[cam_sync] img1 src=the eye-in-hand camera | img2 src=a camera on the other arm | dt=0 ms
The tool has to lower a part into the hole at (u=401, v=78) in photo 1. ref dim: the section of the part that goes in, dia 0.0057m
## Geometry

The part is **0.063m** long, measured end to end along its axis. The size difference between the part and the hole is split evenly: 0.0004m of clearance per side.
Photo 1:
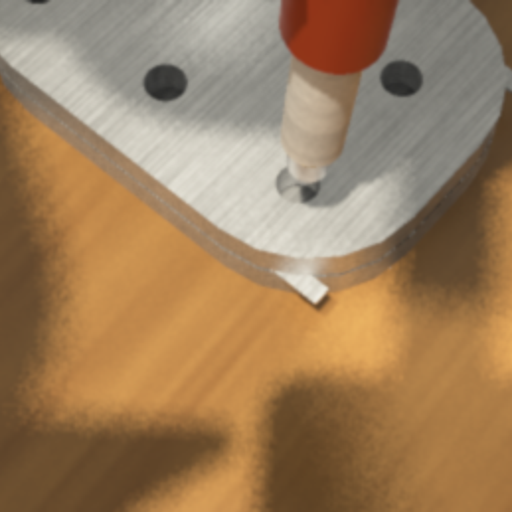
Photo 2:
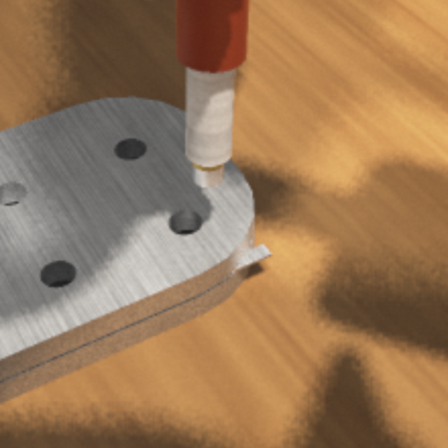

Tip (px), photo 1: [307, 164]
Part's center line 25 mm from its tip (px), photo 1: [332, 36]
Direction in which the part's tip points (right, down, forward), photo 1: [-0.15, 0.26, 0.95]
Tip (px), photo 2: [207, 178]
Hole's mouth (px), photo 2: [130, 149]
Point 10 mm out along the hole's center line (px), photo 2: [126, 110]
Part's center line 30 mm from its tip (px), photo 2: [211, 35]
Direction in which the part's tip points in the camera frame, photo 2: [-0.04, 0.81, 0.58]
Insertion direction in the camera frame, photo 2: [0.01, 0.76, 0.64]
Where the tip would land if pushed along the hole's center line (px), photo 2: [209, 223]
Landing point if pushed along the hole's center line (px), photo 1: [306, 211]
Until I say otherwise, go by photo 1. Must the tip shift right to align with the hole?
Yes
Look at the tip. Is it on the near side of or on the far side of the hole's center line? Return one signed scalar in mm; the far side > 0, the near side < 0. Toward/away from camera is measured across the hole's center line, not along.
-24
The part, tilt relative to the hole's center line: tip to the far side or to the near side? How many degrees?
Far side, 1°
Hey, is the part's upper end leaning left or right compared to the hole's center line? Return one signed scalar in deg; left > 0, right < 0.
-6
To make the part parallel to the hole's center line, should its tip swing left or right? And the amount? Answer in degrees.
Right, 6°
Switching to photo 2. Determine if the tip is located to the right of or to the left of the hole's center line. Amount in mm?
Right, 14 mm
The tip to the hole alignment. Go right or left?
Left
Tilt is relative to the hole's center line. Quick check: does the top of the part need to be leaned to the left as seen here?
Yes.
